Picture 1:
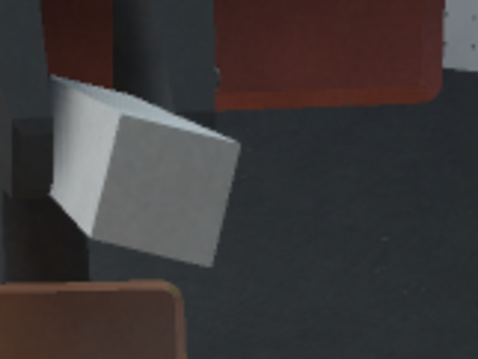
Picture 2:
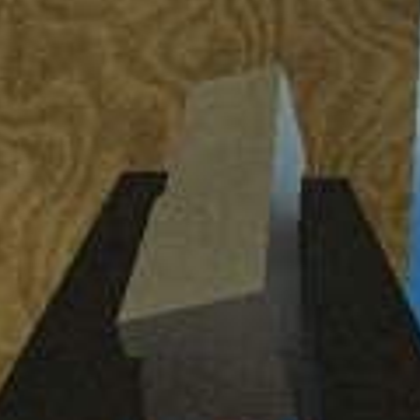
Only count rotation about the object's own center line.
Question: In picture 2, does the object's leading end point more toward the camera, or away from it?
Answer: away
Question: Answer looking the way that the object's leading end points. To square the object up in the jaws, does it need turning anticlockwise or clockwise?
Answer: clockwise
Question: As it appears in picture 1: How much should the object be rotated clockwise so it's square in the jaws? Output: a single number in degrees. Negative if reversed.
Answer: -16
